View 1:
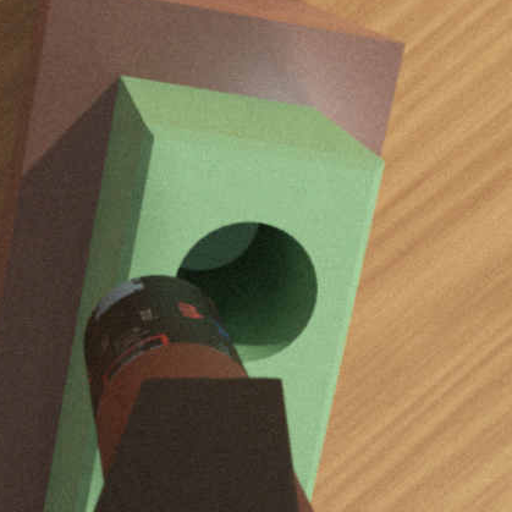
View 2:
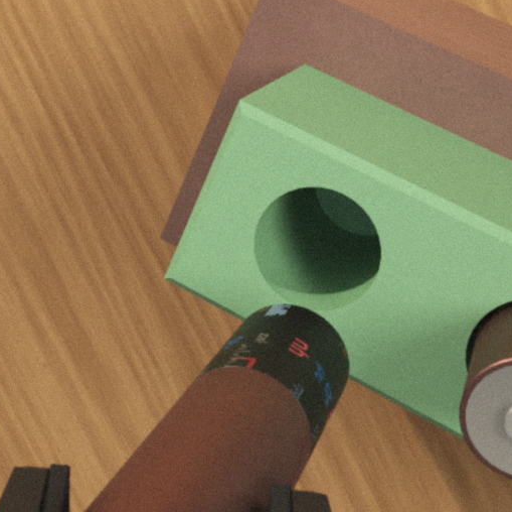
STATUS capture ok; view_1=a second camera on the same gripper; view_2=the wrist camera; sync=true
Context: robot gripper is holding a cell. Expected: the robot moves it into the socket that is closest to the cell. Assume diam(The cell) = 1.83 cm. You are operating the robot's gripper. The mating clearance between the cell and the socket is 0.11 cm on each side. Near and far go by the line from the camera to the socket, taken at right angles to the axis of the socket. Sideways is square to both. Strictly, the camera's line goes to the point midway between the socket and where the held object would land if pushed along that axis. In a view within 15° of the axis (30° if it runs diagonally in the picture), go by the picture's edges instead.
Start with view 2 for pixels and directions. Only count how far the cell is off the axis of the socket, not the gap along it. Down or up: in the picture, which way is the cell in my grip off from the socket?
down
